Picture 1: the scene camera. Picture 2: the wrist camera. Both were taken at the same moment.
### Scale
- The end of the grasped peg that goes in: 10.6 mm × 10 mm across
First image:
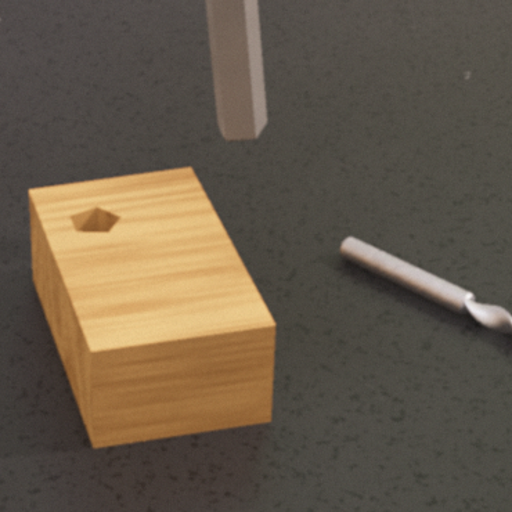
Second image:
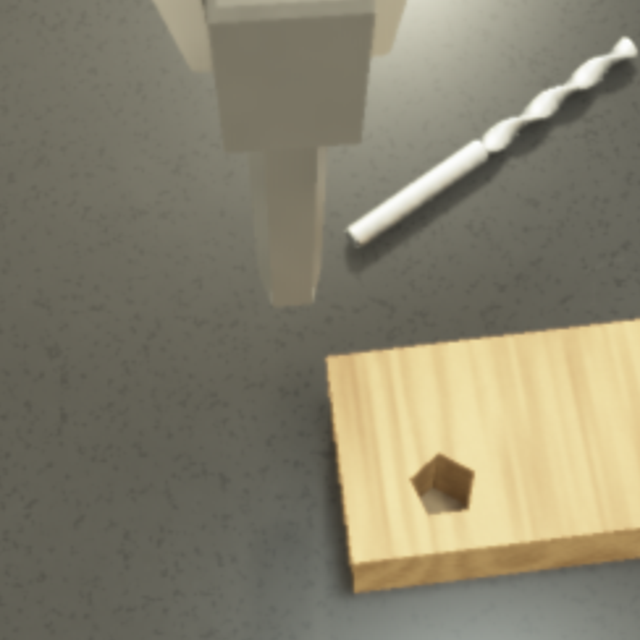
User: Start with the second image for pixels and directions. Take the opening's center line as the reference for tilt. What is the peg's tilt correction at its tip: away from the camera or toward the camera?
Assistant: The tip needs 7° toward the camera.

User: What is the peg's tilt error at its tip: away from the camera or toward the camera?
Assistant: The tip is off by 7° away from the camera.

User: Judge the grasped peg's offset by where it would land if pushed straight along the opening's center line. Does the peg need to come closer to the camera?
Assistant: Yes.

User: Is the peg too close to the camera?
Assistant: No.

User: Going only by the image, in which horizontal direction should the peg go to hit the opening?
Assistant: Rightward

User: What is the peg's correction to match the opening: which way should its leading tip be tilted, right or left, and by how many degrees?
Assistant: Right, 3 degrees

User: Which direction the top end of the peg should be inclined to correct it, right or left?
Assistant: It should be inclined to the left.

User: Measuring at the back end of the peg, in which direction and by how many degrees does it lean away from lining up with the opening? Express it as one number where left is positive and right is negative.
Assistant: -3°
